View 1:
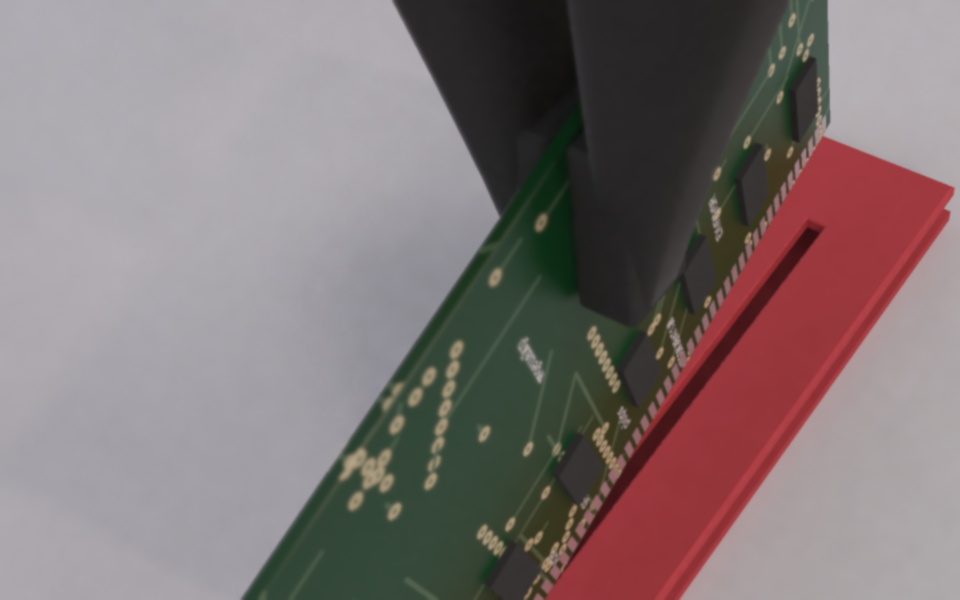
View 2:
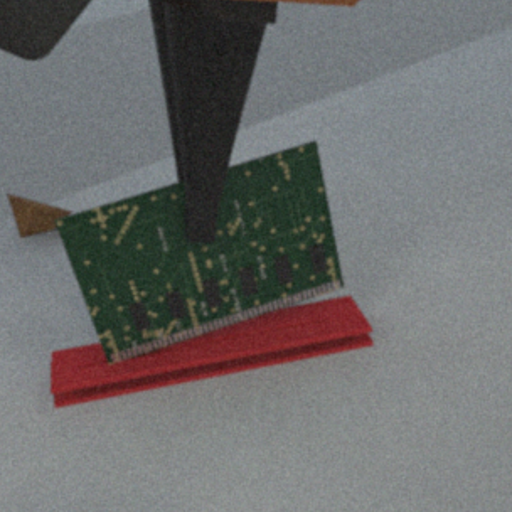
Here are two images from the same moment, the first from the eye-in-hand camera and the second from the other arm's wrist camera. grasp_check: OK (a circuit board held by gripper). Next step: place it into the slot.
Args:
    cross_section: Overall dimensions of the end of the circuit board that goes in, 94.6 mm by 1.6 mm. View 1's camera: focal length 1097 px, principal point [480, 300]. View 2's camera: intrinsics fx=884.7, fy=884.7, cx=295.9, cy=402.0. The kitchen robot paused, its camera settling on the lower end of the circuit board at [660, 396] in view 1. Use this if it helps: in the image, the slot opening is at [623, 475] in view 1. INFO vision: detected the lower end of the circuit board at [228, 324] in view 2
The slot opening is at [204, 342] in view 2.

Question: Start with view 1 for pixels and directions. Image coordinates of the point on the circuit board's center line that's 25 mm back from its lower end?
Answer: [627, 311]

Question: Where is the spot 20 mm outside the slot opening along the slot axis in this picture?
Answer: [600, 403]

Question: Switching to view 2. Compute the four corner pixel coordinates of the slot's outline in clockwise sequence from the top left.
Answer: [81, 364], [321, 318], [323, 321], [81, 367]

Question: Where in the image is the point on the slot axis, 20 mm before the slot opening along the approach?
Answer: [196, 295]

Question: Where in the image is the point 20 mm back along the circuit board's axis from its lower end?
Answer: [215, 278]

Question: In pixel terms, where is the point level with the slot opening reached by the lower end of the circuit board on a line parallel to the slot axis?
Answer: [230, 337]

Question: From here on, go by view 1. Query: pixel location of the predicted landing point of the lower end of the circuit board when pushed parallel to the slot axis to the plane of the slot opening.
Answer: [664, 415]

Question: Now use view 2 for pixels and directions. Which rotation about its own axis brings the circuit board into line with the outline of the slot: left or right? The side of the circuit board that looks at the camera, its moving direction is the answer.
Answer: left

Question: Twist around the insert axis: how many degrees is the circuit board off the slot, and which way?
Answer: 4°, counterclockwise

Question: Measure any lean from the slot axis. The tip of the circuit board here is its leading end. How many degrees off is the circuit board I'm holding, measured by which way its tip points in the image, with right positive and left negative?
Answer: 6°

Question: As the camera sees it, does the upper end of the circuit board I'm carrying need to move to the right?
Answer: Yes

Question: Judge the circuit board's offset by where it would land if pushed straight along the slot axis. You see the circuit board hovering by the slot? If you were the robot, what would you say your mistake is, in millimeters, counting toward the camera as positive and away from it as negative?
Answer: -1.2 mm

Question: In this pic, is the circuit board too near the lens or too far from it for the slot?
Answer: Too far

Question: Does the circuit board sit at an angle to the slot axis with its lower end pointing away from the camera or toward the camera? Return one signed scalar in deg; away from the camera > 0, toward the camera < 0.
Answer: +2

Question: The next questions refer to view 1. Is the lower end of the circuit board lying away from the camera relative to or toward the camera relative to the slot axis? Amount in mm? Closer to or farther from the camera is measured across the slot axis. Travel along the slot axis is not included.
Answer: 7.1 mm away

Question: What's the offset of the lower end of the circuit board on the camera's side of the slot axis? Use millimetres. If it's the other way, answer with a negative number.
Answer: -7.1
